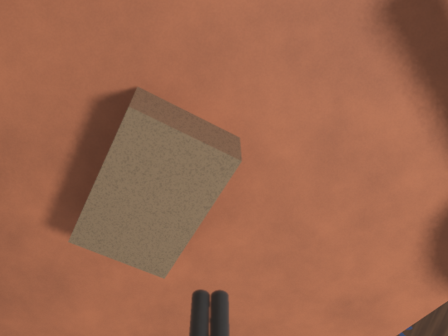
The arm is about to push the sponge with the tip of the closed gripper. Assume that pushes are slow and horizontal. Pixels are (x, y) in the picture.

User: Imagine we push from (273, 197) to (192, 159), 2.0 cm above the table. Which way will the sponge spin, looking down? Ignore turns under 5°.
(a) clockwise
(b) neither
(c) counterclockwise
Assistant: c

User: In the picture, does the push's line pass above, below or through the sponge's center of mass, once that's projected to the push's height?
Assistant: Above it

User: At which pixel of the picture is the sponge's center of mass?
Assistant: (152, 190)

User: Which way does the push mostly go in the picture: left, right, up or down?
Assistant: left
